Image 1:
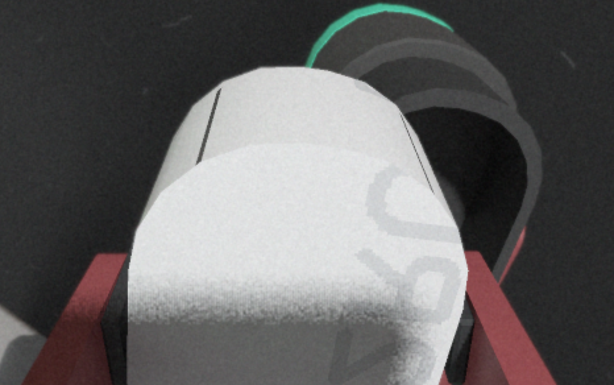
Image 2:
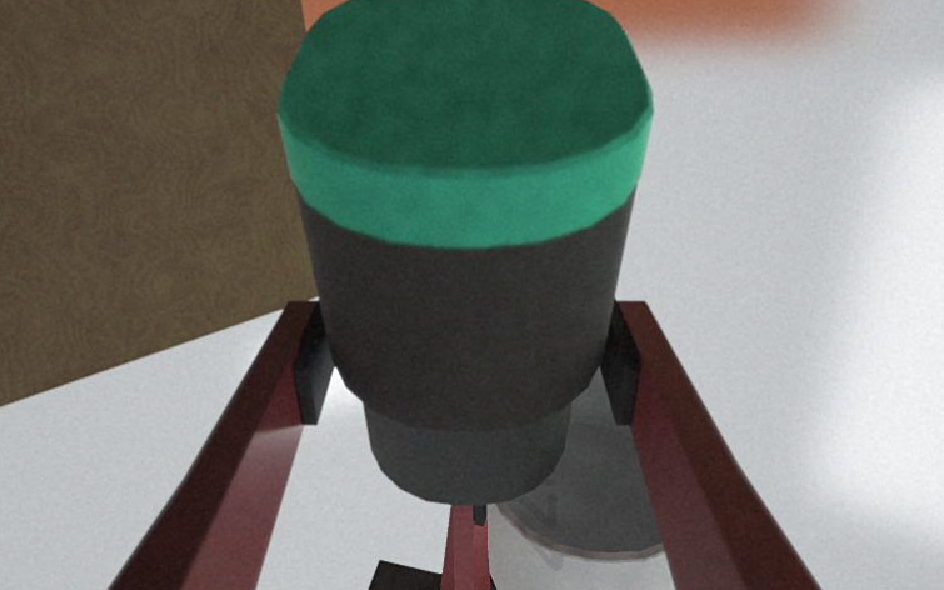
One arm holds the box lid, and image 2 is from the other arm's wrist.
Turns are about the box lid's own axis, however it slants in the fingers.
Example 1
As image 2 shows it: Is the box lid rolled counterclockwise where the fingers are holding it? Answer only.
yes
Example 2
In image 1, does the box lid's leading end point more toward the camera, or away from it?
away
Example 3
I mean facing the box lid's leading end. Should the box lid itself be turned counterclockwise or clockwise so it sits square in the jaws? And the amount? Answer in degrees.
8° clockwise
